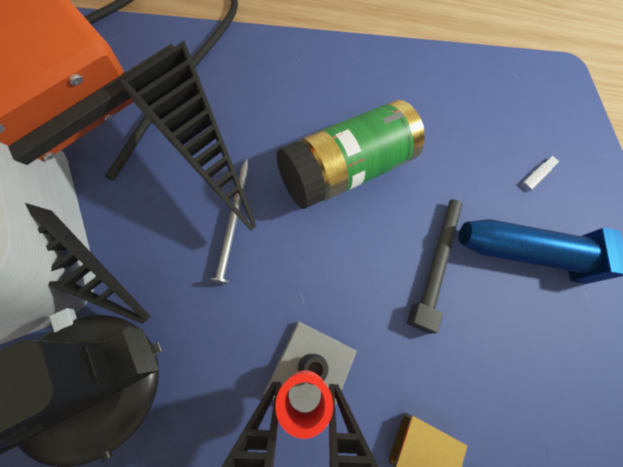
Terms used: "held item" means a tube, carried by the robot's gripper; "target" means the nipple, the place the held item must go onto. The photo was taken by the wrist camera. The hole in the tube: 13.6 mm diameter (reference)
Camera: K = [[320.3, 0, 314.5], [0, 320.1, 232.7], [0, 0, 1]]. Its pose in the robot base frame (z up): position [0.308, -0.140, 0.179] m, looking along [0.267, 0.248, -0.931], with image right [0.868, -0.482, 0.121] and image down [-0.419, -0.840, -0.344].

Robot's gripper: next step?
Swing the tube's tail end 6 deg right, pivoting on its leading end. Move the tube 4.9 mm right and 9.5 mm up in the image. Then guide it straight on.
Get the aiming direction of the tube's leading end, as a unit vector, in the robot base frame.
[0.07, -0.07, -1.00]
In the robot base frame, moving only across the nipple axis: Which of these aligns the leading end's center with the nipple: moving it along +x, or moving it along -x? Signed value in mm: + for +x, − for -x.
8.9
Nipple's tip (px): (315, 369)
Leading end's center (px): (304, 394)
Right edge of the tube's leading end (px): (326, 394)
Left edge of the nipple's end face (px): (304, 369)
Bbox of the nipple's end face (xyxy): [304, 357, 327, 382]
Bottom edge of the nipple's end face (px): (315, 382)
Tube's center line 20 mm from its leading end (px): (304, 399)
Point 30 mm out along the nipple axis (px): (325, 374)
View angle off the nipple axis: 8 deg
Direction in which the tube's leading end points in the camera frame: [-0.02, 0.37, 0.93]
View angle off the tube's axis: 5 deg
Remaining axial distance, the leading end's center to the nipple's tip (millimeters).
Hard to tell from nearly end-on: probably 0 to 12 mm. A look from the side would help.
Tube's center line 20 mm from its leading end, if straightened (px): (309, 401)
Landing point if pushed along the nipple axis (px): (304, 393)
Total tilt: 6 deg
